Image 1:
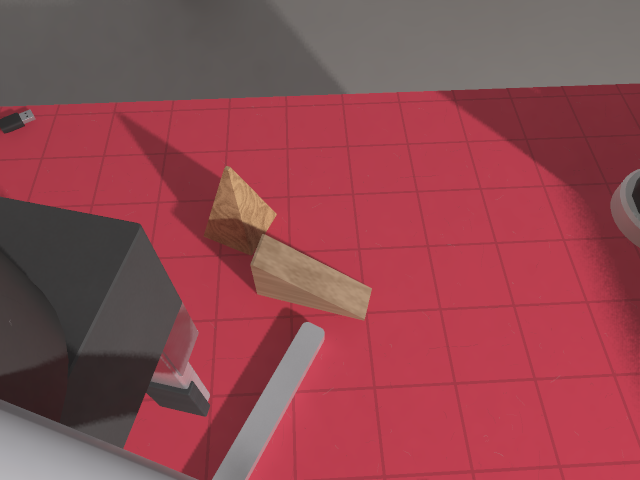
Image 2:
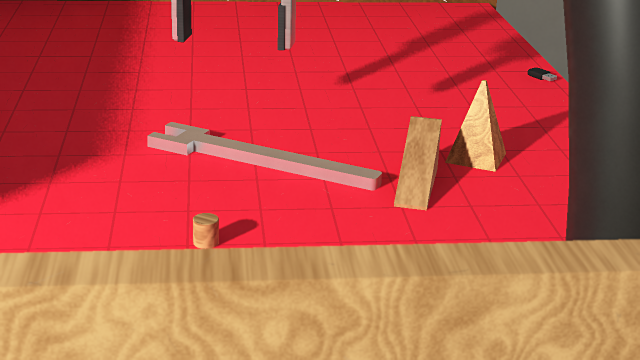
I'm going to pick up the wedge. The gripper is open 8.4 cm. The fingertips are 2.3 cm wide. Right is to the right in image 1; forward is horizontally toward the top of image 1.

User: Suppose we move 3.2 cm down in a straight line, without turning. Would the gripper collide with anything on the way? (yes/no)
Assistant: no
